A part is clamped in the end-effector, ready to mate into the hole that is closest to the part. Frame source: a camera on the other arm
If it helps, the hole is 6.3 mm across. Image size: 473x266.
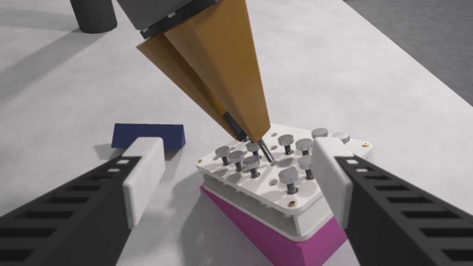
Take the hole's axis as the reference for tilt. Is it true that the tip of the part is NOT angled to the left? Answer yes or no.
yes

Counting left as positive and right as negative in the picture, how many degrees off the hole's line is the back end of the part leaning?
13.7°
